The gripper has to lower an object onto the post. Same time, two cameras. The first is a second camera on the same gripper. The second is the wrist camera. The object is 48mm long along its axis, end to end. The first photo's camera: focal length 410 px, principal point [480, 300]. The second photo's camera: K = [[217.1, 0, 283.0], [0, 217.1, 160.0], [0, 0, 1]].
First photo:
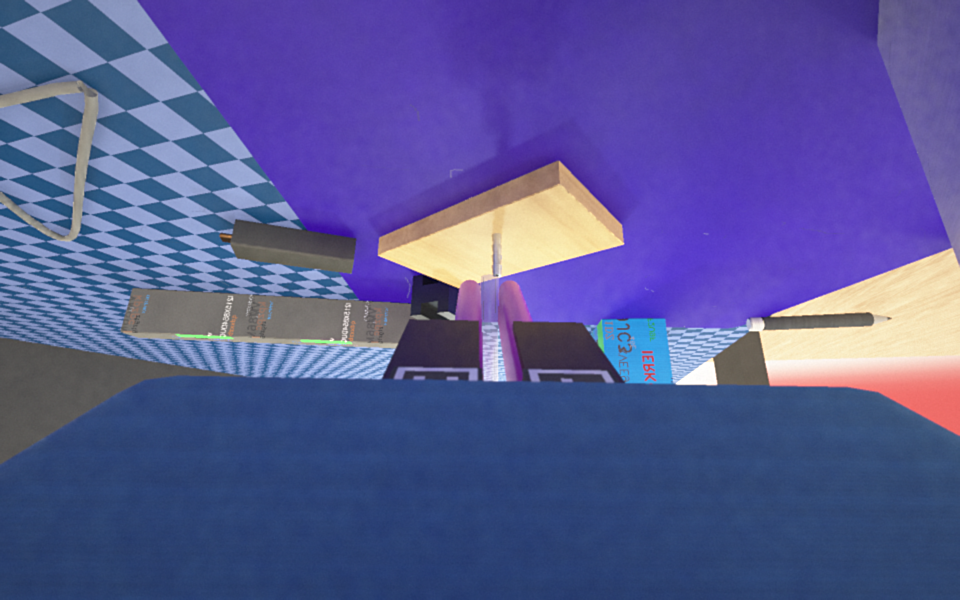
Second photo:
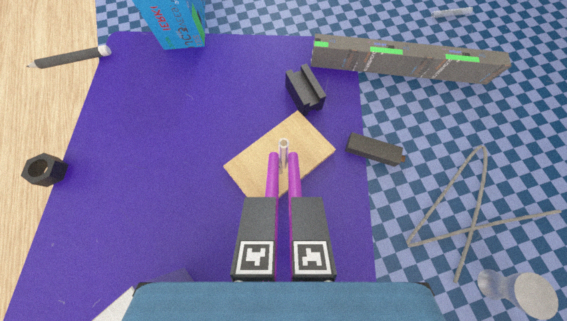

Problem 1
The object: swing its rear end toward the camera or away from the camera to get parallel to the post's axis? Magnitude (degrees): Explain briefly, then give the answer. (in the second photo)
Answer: If it were straight, the object would be seen about 17° from end-on
It's seen about 17° from end-on
Its rear end leans 17 - 17 = 0°
Final answer: 0°
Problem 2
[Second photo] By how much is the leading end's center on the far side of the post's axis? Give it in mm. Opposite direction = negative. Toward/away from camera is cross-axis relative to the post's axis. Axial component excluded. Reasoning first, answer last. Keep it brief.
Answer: The second photo: leading end at [283, 165], post at [280, 166]
The first photo: leading end at [489, 277], post at [496, 275]
Let g be the gap along the axis, d the offset away from the second photo's camera, and s the offset to the right in the second photo
s ≈ 2.8 mm
In the second photo it looks 1.1 mm out along the axis: 0.28 g + 0.96 d - 0.03 s = 1.1
In the first photo it looks 0.5 mm out along the axis: 0.93 g + 0.36 d - 0.01 s = 0.5
Solving: g = 0.1 mm, d = 1.2 mm
Final answer: 1.2
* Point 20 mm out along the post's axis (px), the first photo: [496, 326]
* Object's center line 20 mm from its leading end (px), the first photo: [488, 327]
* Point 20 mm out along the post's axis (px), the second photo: [279, 159]
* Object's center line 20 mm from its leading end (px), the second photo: [283, 157]
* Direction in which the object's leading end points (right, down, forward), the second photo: [0.00, 0.31, 0.95]
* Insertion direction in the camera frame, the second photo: [0.00, 0.31, 0.95]
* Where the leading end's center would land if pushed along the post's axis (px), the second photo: [283, 165]
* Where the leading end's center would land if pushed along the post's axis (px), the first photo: [489, 276]
